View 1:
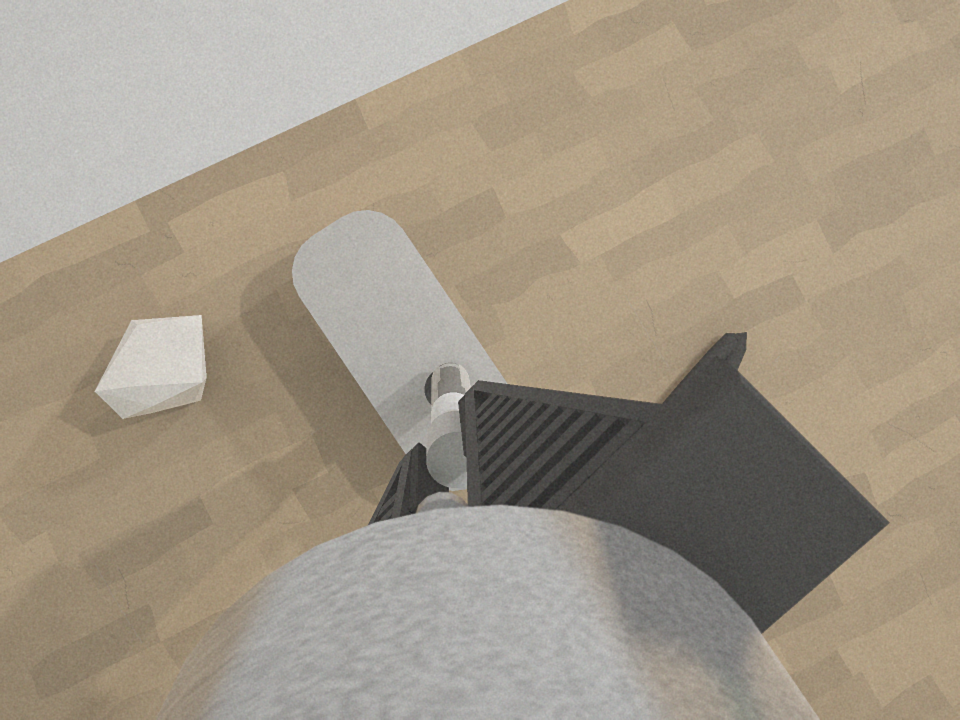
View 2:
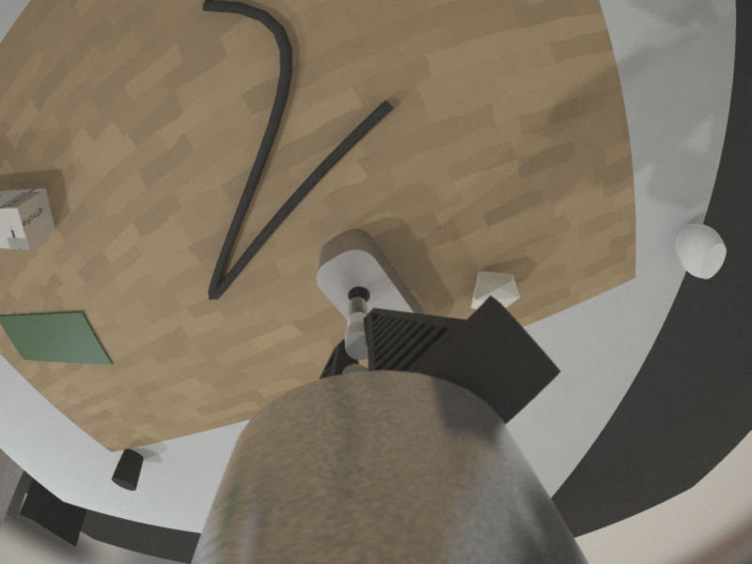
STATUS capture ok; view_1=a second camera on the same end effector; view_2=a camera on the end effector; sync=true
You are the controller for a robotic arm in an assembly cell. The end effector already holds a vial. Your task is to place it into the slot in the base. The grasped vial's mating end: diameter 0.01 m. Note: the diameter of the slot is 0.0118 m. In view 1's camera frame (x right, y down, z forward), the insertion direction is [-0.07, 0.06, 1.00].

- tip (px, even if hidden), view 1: [450, 379]
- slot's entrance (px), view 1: [446, 389]
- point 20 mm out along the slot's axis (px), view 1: [448, 387]
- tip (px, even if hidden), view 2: [357, 305]
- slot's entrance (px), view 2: [359, 295]
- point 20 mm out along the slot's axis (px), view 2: [359, 320]
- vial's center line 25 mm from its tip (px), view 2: [358, 322]
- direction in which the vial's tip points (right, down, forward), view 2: [-0.07, -0.28, 0.96]
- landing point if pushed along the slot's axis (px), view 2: [357, 299]
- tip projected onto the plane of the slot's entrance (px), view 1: [449, 380]
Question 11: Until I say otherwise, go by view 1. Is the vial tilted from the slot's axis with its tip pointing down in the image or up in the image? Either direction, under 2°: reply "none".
up
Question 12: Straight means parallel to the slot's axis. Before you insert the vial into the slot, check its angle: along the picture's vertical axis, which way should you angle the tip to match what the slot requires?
Down
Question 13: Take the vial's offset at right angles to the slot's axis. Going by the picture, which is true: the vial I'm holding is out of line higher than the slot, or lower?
higher
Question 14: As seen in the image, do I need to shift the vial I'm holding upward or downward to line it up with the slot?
downward
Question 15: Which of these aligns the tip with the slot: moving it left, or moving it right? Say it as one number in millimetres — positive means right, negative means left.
-0.9
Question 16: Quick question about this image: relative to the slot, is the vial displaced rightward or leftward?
It's displaced rightward.
